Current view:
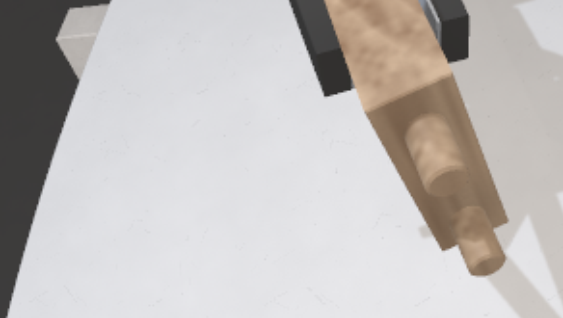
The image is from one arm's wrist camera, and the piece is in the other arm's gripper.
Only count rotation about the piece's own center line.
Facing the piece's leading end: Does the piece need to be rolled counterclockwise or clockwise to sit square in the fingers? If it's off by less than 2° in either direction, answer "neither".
Clockwise
